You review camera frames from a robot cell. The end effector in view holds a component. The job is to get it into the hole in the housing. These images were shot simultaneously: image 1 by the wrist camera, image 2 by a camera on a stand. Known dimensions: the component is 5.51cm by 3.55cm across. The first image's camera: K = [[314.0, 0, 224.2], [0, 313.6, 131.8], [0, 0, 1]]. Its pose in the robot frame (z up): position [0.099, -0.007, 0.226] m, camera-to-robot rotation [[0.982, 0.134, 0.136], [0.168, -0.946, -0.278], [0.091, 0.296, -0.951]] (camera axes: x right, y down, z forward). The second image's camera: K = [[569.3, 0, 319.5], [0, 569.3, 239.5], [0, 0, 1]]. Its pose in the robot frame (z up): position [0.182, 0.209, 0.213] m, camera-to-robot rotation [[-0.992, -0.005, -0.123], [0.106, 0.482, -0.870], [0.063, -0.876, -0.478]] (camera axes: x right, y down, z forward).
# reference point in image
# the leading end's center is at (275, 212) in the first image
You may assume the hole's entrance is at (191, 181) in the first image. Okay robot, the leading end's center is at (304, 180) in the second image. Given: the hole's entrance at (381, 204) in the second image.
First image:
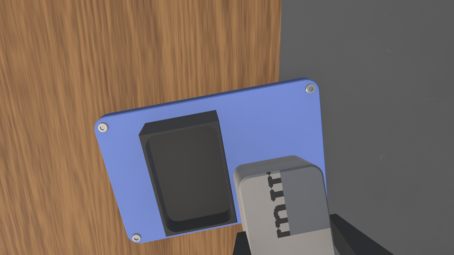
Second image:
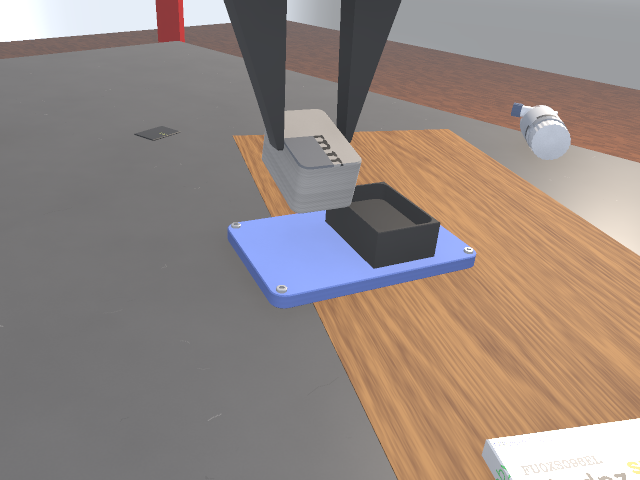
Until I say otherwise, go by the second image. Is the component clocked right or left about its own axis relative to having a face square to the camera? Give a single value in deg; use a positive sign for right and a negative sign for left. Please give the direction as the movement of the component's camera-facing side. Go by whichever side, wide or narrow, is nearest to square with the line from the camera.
+28
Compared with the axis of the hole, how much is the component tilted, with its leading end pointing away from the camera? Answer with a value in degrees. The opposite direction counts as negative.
+12
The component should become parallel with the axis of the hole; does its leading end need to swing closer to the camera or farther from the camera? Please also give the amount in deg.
Closer, 12 deg
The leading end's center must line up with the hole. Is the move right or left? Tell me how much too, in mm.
Right, 44.2 mm
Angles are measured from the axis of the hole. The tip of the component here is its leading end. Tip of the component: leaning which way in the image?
Left
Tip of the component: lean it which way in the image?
Right
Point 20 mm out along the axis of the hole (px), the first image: (190, 201)
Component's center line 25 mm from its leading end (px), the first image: (287, 231)
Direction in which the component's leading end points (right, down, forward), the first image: [-0.05, -0.06, 1.00]
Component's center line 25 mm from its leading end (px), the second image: (311, 142)
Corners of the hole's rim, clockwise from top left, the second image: (331, 189), (383, 182), (436, 221), (379, 231)
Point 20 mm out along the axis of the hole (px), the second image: (385, 171)
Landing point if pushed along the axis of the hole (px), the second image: (303, 198)
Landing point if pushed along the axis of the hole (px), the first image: (270, 201)
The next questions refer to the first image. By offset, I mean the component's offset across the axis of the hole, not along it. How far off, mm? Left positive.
-38.2 mm
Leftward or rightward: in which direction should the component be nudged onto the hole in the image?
Leftward
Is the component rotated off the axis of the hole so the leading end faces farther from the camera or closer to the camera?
Farther
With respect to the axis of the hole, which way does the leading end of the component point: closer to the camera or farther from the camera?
Farther
